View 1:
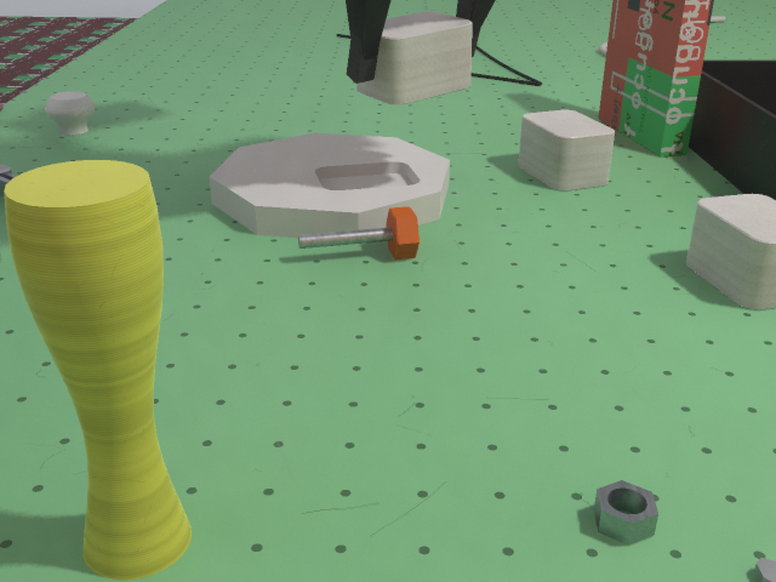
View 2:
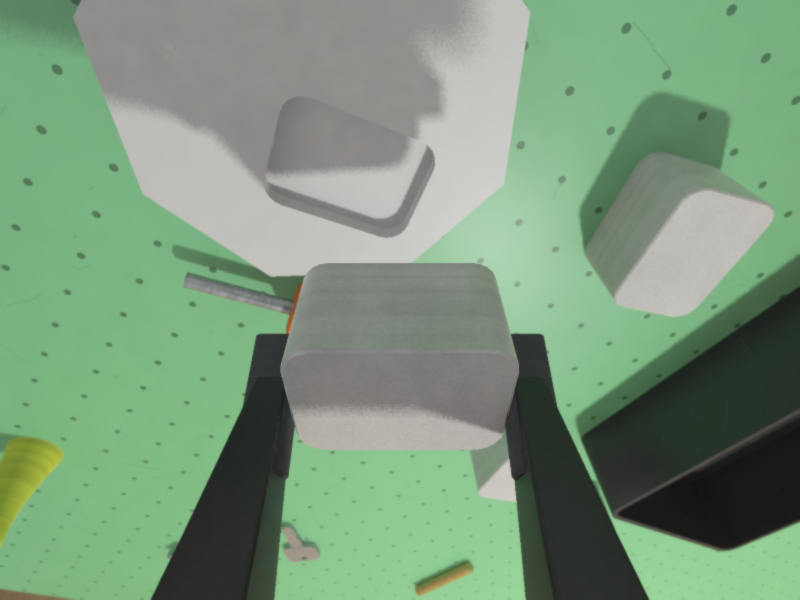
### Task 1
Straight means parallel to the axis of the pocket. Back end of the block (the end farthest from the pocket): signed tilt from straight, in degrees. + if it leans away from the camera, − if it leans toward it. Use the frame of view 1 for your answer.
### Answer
-2°
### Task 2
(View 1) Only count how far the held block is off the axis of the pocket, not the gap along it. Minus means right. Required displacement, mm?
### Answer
20 mm
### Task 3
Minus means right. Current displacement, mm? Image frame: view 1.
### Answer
-20 mm
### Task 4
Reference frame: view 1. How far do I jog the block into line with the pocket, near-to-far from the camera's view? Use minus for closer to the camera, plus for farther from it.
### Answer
+7 mm
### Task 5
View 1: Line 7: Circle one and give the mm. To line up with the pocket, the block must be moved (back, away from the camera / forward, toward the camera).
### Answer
Back, away from the camera, 7 mm
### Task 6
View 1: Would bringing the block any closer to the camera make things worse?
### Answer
Yes
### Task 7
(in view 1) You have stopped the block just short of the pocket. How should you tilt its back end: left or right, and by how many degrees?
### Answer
Right, 2°
